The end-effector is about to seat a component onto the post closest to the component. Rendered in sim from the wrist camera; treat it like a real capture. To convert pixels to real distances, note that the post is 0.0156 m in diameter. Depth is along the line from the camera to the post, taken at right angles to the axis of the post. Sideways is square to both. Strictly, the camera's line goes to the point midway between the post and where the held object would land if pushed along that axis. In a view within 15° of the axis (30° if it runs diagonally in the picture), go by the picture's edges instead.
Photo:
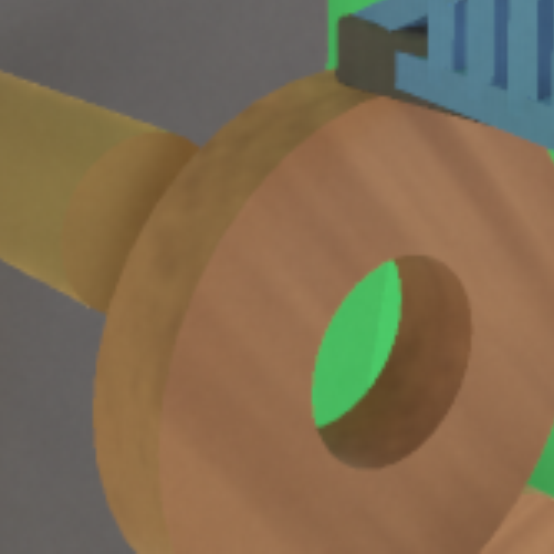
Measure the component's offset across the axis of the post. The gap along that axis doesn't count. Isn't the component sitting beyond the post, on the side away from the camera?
Yes
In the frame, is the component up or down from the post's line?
It's down from the line in the frame.
